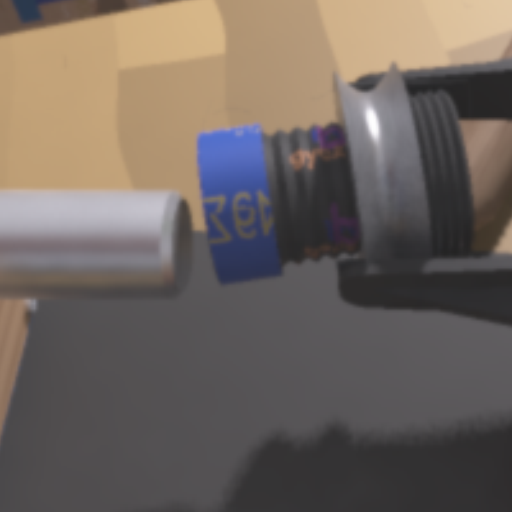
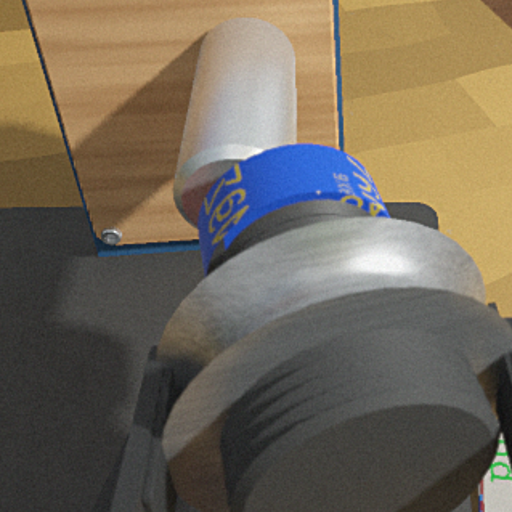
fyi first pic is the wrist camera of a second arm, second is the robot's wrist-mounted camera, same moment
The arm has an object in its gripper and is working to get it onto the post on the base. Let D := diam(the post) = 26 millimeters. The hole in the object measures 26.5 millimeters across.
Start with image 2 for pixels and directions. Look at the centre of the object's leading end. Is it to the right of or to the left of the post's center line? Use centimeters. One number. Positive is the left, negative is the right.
-1.14
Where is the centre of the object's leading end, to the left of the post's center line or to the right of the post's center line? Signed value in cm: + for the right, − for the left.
1.14
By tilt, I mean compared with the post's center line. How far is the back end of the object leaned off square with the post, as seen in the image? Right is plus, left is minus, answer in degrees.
11°
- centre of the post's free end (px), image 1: (183, 244)
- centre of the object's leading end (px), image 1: (210, 209)
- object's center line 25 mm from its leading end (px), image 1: (311, 193)
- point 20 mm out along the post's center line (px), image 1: (266, 245)
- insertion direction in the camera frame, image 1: [-0.99, 0.01, 0.13]
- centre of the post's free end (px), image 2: (235, 200)
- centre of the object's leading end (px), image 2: (289, 216)
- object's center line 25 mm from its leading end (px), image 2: (317, 305)
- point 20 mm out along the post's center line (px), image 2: (229, 268)
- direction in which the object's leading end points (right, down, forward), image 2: [-0.29, -0.57, 0.77]
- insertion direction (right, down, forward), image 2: [-0.10, -0.58, 0.81]
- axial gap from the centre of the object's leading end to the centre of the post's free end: 0.48 cm
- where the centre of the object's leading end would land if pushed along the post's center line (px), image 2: (289, 202)
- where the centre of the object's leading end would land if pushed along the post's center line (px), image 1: (190, 209)
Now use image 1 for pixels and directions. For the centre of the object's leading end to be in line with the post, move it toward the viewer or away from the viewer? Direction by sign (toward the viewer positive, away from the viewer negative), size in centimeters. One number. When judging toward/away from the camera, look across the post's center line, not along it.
0.75
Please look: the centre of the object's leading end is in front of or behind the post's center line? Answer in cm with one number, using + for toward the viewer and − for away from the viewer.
-0.75
